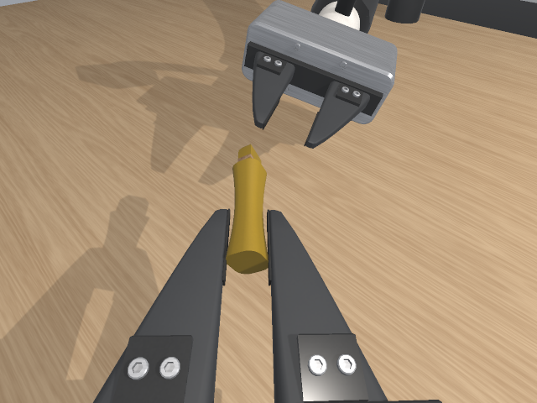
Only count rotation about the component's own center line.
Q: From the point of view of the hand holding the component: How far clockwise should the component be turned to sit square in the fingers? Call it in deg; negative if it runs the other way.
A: 29
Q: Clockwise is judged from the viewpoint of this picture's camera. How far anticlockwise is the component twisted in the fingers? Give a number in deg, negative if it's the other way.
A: 29
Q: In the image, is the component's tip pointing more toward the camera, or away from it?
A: Away
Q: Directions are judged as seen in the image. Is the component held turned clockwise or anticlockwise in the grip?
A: Anticlockwise
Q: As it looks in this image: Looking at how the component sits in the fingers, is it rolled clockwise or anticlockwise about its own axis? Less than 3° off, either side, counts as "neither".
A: Anticlockwise
